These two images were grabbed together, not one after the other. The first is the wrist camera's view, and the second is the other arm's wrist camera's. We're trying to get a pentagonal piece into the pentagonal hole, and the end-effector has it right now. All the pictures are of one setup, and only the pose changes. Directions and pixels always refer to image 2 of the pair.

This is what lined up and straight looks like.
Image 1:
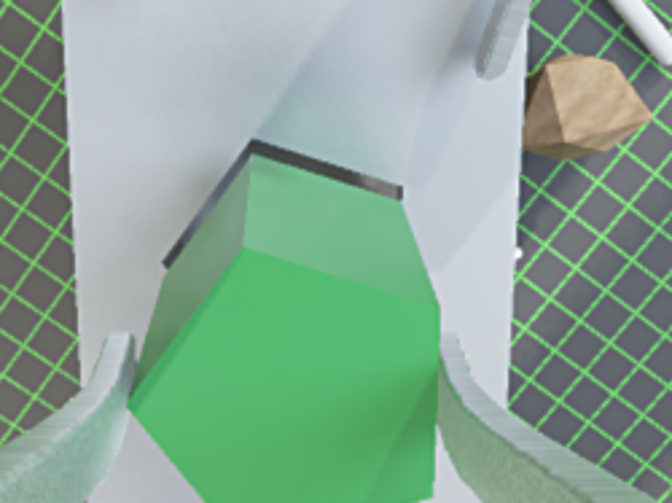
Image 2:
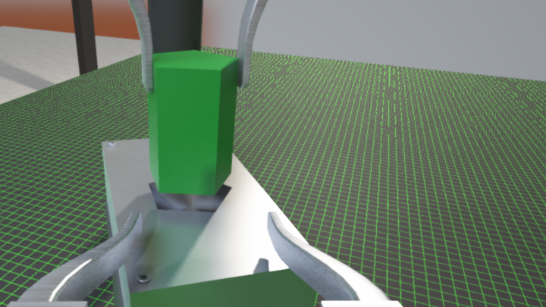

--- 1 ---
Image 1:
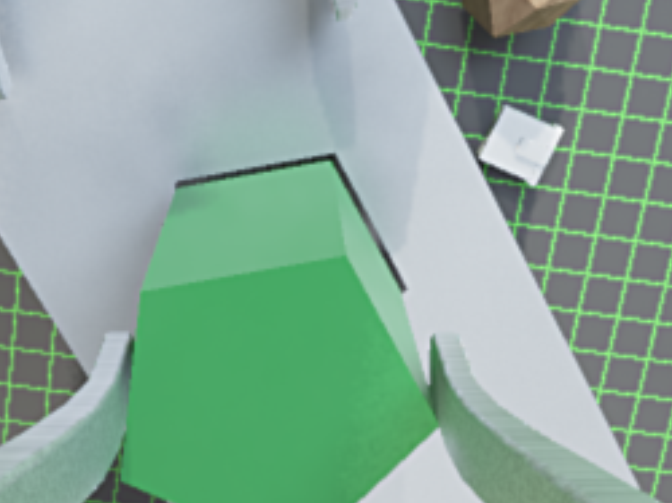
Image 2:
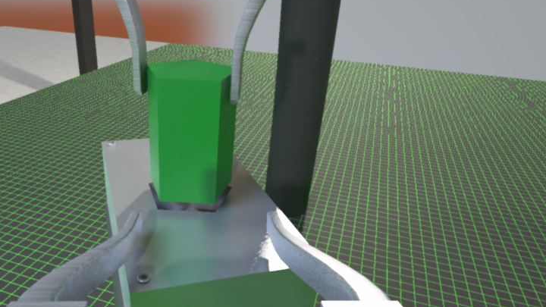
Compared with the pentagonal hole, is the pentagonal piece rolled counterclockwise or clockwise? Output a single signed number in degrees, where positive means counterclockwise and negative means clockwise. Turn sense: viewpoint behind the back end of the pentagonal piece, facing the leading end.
0

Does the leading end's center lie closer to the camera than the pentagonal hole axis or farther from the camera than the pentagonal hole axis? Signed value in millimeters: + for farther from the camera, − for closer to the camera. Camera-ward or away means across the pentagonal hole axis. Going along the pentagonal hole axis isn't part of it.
-0.6

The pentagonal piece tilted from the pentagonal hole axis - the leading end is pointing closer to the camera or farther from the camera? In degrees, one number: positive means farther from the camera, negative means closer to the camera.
0
